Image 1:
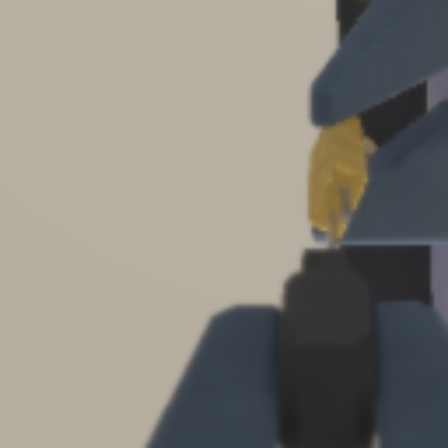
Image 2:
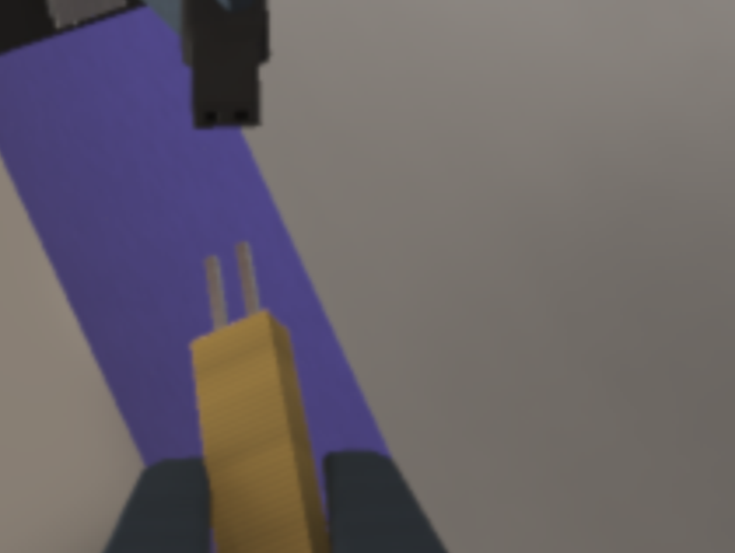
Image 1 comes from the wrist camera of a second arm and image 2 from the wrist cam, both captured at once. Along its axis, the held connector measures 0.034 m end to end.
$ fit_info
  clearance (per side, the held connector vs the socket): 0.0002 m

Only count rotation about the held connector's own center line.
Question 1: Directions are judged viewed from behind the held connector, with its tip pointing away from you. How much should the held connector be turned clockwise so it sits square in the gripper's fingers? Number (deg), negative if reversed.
26
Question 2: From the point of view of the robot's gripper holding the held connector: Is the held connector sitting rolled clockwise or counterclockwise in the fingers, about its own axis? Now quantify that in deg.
26 deg counterclockwise
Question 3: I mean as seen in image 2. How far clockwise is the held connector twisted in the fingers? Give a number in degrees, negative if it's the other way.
-26
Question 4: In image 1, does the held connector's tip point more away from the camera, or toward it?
toward
